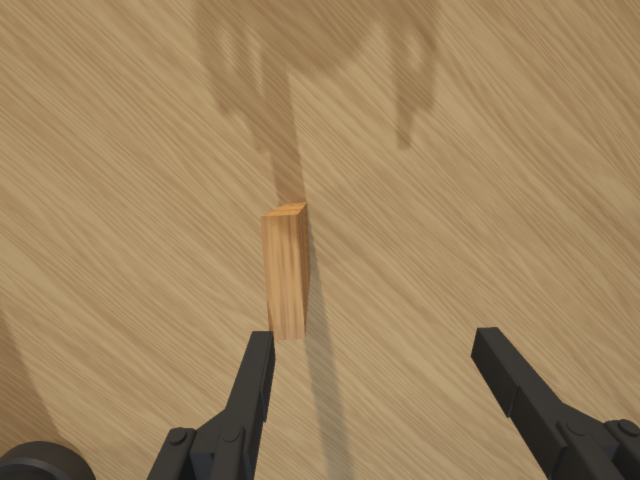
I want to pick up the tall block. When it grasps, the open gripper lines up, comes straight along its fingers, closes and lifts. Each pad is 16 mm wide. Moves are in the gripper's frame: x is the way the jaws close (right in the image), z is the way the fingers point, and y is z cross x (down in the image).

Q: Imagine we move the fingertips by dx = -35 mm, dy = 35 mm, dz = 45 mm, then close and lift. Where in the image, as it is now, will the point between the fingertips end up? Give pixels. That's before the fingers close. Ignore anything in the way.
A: (300, 337)

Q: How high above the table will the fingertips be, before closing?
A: 64 mm

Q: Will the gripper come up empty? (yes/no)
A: yes

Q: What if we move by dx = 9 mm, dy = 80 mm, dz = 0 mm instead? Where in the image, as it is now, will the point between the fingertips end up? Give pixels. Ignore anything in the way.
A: (382, 462)

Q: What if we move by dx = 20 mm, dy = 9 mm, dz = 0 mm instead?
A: (417, 359)

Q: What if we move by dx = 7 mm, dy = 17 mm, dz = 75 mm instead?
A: (365, 284)

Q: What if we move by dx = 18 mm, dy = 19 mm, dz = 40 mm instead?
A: (392, 320)
